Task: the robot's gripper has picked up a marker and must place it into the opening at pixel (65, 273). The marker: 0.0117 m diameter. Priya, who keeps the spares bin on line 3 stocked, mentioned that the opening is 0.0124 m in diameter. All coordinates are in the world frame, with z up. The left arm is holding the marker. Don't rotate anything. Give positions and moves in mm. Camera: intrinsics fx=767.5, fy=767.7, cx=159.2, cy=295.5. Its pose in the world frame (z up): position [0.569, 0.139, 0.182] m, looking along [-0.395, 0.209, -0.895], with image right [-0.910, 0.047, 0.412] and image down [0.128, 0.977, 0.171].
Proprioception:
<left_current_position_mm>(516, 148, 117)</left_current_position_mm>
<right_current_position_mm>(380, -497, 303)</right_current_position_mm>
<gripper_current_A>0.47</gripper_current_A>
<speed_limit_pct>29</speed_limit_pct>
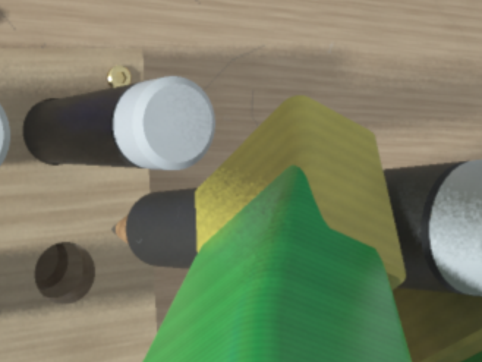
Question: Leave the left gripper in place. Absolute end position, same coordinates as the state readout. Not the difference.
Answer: (516, 148, 117)
